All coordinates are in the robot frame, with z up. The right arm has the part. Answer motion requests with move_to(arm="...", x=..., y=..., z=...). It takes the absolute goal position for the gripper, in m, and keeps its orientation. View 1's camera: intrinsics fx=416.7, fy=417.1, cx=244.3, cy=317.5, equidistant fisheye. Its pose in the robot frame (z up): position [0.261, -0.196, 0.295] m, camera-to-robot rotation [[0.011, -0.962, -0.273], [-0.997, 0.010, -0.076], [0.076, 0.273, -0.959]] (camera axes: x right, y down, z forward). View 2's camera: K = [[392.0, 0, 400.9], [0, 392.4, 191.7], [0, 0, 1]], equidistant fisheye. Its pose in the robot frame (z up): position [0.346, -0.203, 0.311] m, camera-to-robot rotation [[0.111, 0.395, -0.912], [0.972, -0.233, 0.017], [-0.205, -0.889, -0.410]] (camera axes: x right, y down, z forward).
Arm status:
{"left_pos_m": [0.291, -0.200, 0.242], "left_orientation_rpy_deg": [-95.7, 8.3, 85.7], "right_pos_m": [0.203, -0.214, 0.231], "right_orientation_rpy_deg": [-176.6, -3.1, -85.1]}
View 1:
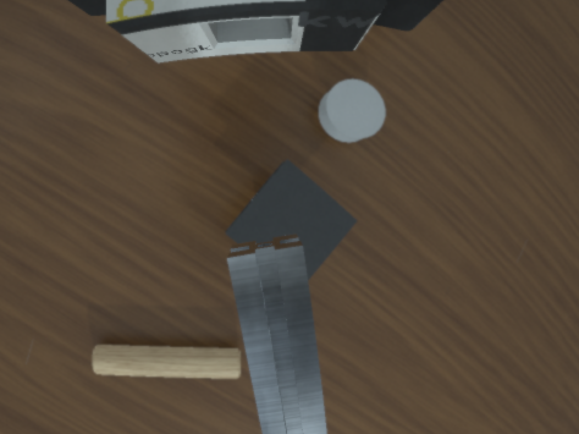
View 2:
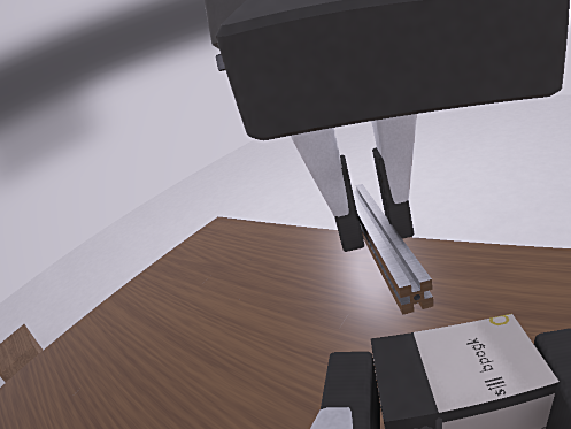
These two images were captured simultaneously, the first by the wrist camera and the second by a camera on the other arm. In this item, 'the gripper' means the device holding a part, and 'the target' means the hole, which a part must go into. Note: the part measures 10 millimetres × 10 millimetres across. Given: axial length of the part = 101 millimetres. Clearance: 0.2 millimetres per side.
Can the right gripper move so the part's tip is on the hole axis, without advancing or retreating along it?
move_to(arm="right", x=0.203, y=-0.214, z=0.233)
